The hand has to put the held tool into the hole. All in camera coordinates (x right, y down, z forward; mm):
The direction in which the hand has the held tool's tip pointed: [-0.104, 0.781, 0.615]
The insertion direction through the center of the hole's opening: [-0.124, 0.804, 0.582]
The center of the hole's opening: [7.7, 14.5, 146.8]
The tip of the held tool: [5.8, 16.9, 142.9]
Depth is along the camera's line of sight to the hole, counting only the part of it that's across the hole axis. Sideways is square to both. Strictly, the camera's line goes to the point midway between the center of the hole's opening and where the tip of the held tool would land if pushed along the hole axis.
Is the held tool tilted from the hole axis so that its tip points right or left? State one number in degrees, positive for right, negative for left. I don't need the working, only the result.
0.7
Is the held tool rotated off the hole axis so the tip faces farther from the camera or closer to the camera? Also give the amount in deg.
2.4 degrees farther
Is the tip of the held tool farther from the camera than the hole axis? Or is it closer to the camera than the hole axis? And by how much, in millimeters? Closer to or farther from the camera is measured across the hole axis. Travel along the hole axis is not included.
5 mm closer
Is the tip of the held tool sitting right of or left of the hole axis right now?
Left
